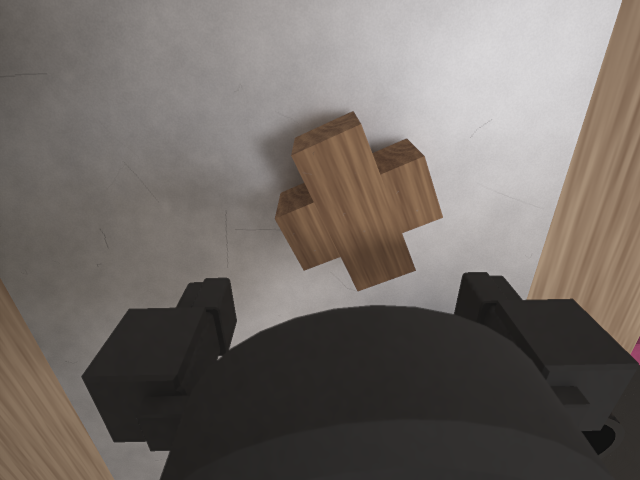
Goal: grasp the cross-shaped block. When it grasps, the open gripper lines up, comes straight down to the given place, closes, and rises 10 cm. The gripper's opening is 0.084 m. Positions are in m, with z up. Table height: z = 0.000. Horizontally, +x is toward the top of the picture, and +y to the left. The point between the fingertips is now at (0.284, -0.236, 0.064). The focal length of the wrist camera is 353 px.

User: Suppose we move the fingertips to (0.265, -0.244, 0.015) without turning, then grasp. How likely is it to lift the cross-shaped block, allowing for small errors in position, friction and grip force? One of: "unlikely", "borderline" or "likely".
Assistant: borderline

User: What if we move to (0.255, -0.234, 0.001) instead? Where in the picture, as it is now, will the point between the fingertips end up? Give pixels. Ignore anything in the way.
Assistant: (331, 269)

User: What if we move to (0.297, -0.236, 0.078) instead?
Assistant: (350, 292)
